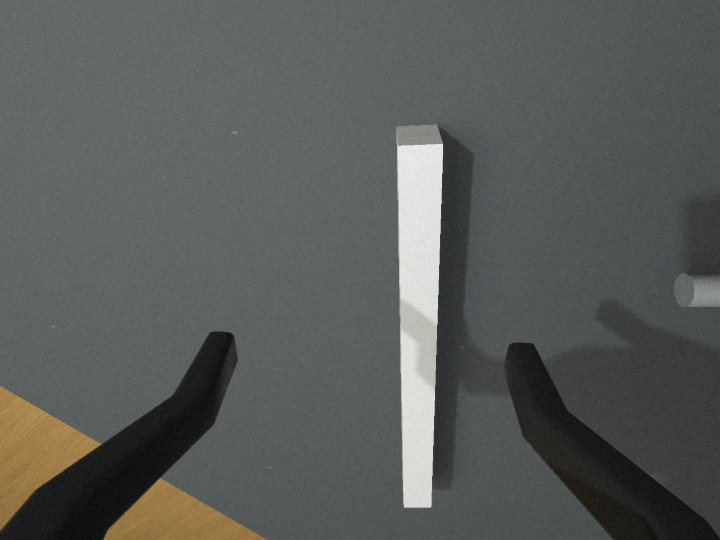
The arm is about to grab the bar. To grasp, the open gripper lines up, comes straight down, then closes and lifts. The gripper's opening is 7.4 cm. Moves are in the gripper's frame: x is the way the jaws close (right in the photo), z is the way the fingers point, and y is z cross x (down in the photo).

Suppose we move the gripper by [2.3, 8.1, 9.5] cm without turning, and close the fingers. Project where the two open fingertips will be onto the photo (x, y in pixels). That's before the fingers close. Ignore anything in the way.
[343, 346] and [485, 352]

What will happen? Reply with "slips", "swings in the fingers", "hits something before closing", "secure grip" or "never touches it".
secure grip

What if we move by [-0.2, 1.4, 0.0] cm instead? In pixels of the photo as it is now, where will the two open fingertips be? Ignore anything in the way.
[235, 383] and [490, 393]

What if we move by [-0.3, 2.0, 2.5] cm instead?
[253, 343] and [471, 352]
